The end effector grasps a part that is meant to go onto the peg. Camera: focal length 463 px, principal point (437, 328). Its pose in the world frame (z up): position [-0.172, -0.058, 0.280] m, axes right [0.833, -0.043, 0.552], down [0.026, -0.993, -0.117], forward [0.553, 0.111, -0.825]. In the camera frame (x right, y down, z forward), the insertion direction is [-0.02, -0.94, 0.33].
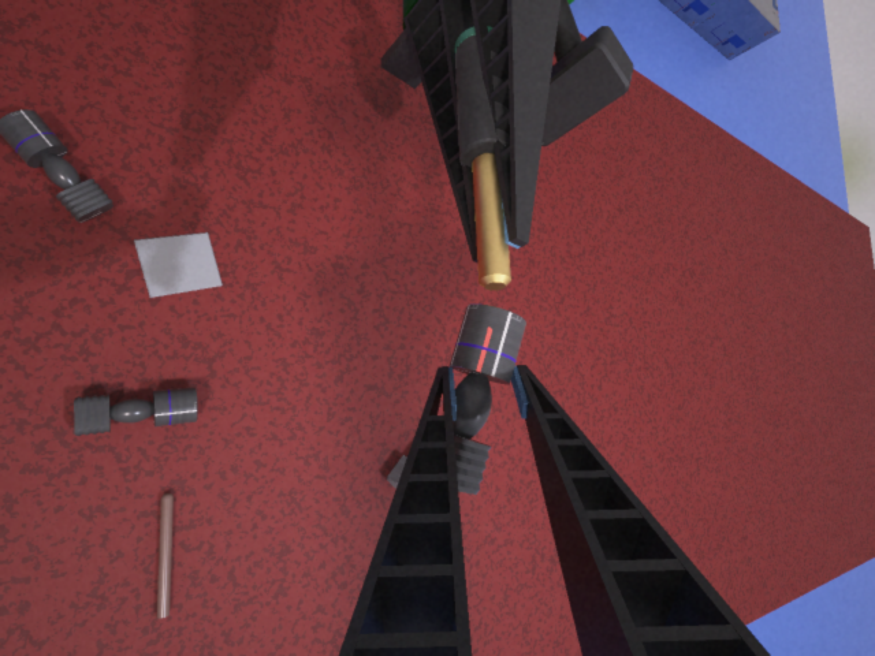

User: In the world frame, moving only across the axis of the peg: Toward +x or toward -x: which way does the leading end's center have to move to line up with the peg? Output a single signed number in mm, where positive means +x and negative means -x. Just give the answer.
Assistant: -4.2
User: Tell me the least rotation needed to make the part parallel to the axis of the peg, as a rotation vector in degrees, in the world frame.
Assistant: [-17, 4, 10]
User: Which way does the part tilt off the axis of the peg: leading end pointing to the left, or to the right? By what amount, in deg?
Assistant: Right, 19°
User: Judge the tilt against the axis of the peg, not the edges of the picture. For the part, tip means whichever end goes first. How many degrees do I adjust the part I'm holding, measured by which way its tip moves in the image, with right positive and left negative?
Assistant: -19°
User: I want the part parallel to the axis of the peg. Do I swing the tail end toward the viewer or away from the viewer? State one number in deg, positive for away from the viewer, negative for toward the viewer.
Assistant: -6
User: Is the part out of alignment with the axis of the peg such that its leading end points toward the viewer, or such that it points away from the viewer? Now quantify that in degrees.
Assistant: Toward, 6°
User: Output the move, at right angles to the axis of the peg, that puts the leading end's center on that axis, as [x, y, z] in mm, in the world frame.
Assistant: [-4.2, 1.5, 5.1]
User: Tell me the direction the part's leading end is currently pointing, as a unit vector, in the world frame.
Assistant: [0.31, 0.94, 0.13]
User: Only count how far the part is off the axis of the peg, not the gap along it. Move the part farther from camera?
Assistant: No
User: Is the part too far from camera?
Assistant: Yes
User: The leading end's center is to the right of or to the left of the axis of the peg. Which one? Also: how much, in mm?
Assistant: Left, 0.2 mm
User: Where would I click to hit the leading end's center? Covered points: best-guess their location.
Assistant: (496, 314)
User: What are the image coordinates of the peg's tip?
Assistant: (495, 286)
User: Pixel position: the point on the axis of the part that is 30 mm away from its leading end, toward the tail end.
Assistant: (466, 419)
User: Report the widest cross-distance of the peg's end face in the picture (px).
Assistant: 21 px
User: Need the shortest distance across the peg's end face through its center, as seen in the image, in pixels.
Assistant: 8 px
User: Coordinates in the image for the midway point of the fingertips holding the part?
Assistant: (482, 373)
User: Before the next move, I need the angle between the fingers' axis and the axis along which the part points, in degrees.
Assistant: 54°
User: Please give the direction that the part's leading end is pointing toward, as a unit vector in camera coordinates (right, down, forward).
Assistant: [0.29, -0.94, 0.17]
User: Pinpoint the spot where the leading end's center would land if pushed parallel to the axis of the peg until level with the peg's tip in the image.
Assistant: (495, 296)
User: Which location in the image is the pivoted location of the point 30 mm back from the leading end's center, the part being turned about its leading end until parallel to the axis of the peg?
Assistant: (503, 423)
